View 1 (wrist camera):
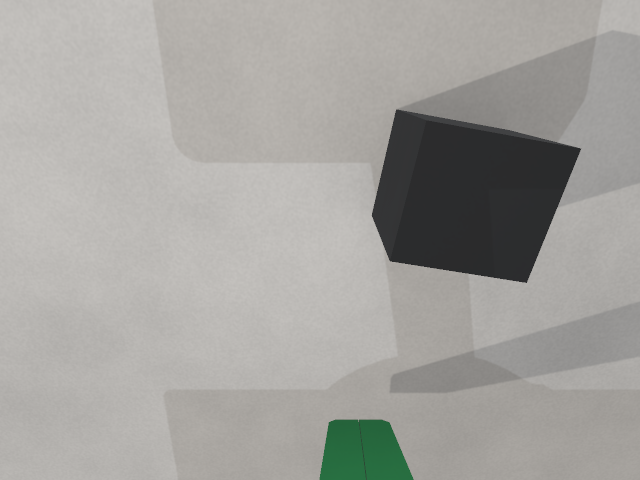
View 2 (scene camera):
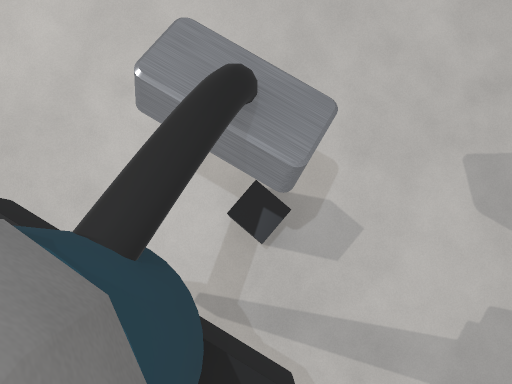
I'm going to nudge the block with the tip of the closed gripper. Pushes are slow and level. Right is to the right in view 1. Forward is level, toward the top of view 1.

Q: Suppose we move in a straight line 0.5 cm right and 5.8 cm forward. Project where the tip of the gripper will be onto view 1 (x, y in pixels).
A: [391, 200]

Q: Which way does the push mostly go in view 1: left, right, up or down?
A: up

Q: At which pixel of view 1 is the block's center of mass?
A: [455, 188]

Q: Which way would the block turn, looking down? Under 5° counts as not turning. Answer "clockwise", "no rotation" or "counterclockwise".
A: clockwise

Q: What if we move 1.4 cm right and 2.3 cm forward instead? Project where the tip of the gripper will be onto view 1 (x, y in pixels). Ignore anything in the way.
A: [425, 351]
